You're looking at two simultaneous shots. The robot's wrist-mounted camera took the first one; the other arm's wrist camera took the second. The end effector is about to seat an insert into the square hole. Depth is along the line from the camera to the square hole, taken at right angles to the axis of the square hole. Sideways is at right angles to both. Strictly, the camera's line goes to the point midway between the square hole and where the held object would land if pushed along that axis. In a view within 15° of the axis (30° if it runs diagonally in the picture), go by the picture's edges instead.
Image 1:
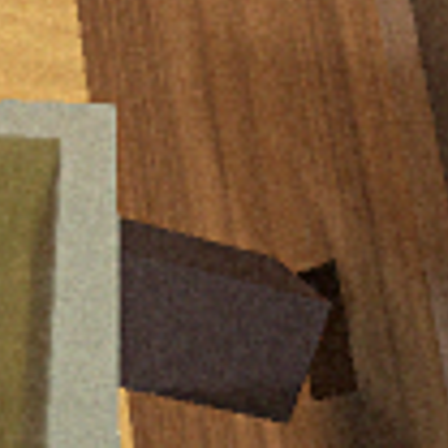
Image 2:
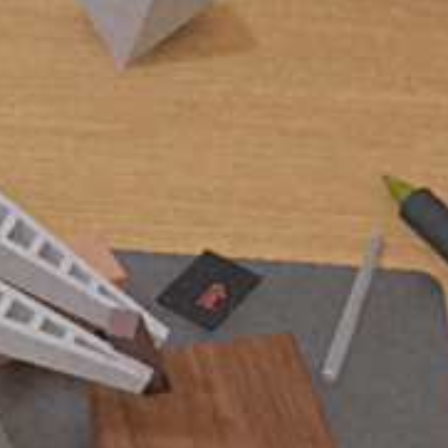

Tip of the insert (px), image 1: (283,339)
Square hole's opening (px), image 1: (323,331)
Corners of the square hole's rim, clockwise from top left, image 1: (291,274), (335,259), (357,391), (312,401)
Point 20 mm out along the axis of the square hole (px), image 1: (43,378)
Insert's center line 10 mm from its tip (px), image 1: (158,309)
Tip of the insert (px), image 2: (147,375)
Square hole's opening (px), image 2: (156,383)
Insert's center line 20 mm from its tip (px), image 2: (136,350)
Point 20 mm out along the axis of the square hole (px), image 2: (158,338)
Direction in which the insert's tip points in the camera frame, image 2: [0.13, 0.50, 0.86]
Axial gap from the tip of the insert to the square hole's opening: 4.0 mm
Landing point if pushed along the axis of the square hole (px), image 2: (147,384)
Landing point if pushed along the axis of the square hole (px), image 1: (338,329)

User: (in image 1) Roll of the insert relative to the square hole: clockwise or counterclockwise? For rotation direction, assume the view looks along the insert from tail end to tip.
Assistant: Clockwise

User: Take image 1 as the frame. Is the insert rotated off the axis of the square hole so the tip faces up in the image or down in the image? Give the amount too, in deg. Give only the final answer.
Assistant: 17.5 degrees down

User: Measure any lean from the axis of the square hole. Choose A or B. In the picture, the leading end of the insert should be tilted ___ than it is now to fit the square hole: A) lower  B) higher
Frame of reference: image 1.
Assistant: B

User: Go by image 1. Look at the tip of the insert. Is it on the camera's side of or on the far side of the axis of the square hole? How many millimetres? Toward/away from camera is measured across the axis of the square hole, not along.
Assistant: 2.6 mm to the camera's side

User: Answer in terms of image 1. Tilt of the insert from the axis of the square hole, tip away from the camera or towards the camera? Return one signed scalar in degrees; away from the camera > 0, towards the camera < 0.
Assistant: +14.4

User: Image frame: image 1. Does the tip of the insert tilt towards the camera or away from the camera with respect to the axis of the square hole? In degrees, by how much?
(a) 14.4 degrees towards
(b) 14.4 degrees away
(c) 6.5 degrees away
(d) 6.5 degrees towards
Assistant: b

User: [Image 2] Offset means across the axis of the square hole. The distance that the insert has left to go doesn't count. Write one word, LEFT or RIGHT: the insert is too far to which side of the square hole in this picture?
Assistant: LEFT
